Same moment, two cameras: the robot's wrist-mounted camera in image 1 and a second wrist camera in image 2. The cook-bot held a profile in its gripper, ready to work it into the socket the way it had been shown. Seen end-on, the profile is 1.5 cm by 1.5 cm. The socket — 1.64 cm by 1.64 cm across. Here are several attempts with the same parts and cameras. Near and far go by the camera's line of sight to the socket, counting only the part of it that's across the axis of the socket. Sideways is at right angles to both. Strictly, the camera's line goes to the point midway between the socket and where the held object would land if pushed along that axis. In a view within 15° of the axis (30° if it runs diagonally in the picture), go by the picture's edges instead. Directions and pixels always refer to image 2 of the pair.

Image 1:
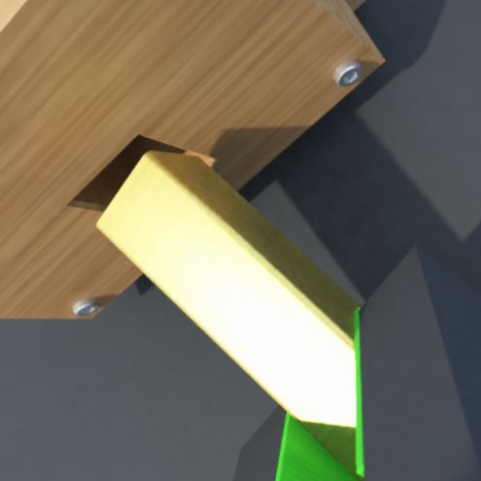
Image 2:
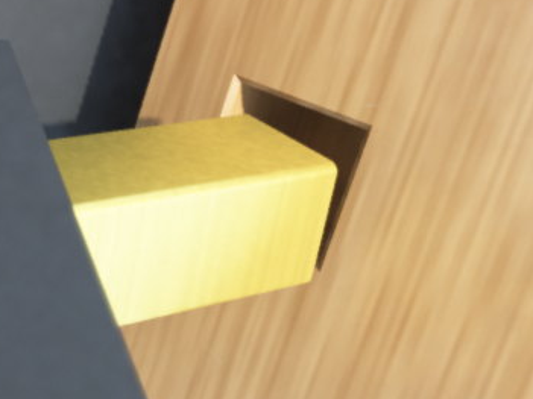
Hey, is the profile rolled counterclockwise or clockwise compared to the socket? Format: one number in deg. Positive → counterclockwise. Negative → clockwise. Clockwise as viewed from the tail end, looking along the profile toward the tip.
-2
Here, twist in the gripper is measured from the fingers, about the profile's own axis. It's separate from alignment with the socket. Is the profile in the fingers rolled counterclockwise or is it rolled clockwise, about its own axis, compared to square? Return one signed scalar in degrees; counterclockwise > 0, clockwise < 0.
0
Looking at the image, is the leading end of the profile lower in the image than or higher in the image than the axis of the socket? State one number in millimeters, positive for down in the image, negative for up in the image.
3.1
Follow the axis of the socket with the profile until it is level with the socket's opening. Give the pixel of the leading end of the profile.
(291,194)

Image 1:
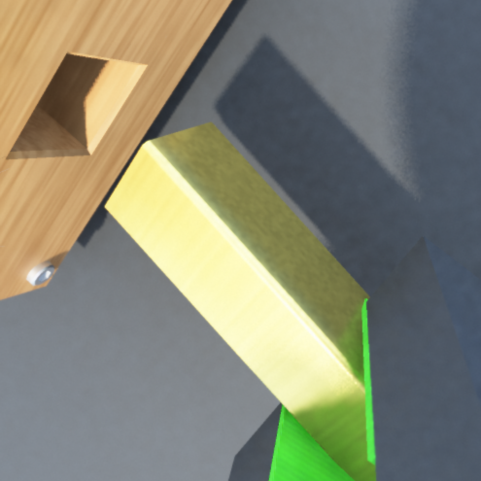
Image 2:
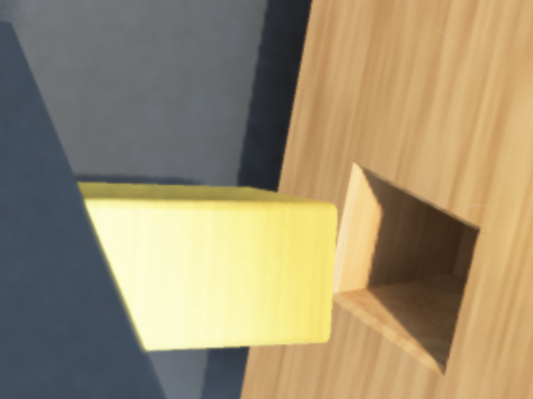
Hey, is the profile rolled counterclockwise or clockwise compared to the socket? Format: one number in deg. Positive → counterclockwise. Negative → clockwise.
16
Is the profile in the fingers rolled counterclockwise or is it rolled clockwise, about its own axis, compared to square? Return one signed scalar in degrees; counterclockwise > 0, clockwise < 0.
20
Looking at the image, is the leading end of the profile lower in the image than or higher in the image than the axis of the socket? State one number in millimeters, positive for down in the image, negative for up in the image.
-2.3
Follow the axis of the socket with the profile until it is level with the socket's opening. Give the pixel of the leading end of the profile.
(369,248)

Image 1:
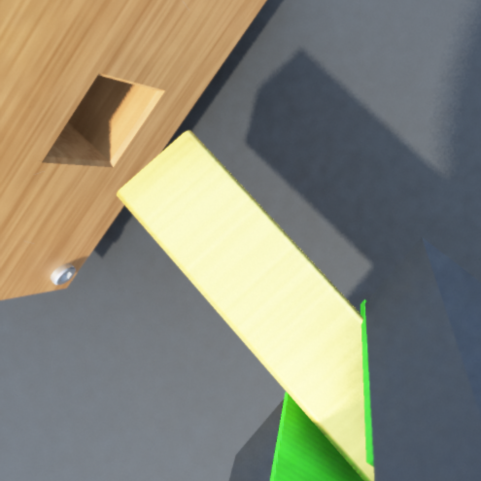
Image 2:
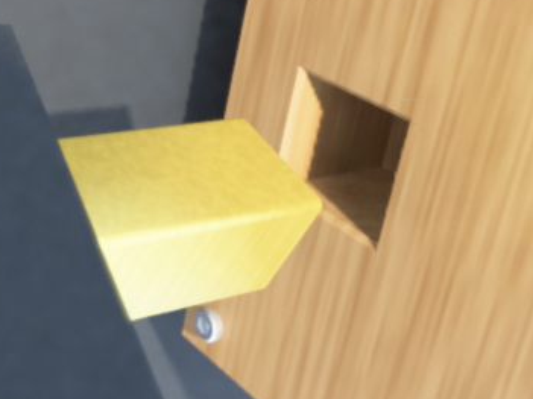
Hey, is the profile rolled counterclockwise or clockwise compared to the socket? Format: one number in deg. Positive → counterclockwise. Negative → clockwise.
-19
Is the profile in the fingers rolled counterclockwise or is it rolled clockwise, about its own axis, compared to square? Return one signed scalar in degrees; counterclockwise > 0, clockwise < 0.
-19
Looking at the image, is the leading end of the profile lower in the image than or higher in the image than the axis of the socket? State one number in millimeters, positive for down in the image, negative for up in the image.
3.9
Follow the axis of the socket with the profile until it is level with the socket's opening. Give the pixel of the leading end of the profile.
(353,184)

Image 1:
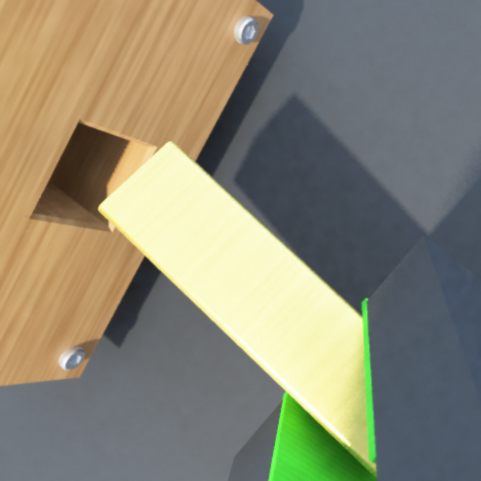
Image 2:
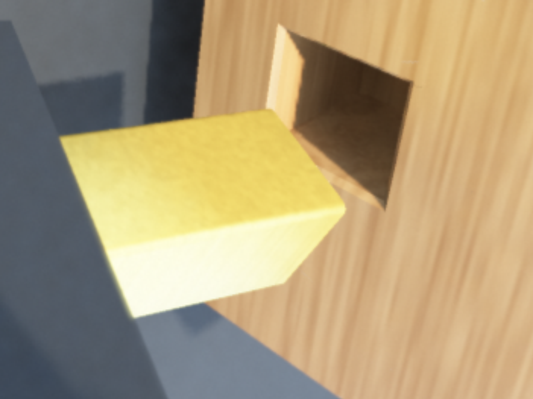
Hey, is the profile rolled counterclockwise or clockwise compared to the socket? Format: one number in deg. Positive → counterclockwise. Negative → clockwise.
-21
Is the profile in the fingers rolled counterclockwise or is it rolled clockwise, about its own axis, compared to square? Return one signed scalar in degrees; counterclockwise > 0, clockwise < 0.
-25
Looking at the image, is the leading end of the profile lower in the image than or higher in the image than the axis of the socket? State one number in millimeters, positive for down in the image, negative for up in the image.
4.7
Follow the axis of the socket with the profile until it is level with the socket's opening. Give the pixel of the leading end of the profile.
(342,155)
